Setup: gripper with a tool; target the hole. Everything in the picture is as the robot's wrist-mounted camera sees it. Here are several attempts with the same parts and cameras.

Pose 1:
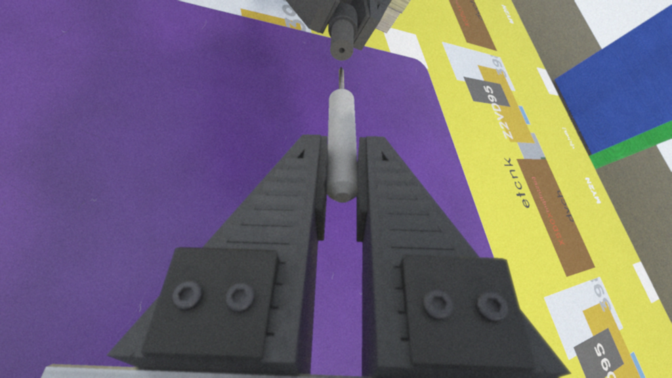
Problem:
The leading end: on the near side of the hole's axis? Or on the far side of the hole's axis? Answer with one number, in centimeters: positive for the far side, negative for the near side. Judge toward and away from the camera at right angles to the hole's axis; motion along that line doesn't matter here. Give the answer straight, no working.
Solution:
0.1
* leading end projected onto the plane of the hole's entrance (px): (341, 52)
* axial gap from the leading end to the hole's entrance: 0.9 cm

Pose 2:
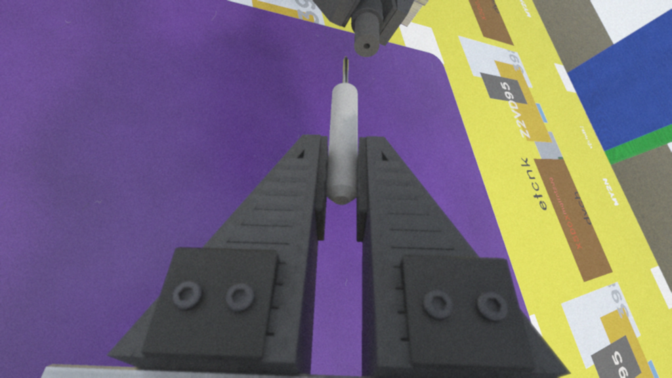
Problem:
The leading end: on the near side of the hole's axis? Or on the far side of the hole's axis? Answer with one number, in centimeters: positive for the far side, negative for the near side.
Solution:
0.4
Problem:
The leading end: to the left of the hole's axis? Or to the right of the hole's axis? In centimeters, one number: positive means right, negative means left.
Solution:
-0.7
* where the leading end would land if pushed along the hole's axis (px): (346, 55)
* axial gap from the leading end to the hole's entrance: 0.0 cm

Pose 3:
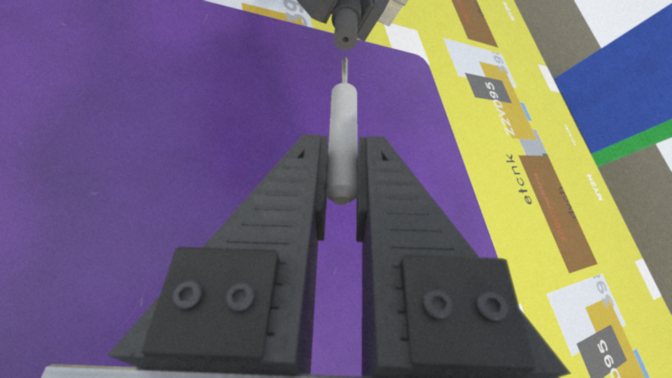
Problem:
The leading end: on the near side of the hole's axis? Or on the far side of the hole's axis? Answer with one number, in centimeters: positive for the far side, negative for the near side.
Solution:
0.0
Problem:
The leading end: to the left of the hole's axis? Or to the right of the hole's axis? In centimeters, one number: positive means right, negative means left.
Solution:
0.0
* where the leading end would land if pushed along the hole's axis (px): (345, 39)
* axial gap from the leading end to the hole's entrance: 1.0 cm
